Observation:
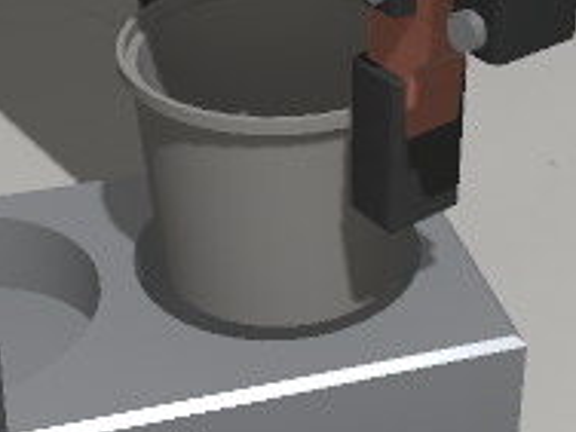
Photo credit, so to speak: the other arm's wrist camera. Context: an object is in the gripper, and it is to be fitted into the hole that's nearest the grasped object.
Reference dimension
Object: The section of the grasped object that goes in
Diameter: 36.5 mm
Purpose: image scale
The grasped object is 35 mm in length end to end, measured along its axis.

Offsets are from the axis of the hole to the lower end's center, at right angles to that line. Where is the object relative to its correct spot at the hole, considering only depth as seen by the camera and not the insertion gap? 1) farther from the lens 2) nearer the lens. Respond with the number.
2

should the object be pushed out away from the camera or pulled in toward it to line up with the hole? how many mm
pushed out away from the camera, 3 mm

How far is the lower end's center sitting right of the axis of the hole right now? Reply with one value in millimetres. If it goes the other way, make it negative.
1

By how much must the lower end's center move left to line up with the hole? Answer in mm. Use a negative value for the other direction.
1

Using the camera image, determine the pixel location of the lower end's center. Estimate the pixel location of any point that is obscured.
(282, 248)

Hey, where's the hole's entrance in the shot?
(278, 247)

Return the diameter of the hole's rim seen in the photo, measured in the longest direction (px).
288

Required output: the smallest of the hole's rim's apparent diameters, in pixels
169

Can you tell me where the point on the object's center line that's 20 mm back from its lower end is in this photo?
(280, 135)

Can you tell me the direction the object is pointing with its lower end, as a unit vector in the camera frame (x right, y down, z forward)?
[-0.03, 0.86, 0.50]

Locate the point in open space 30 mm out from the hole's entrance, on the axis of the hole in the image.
(274, 75)

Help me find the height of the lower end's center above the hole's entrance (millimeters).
2

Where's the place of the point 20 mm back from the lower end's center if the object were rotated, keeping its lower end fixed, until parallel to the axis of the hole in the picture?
(280, 134)

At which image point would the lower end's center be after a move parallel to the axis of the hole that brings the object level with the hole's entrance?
(283, 260)
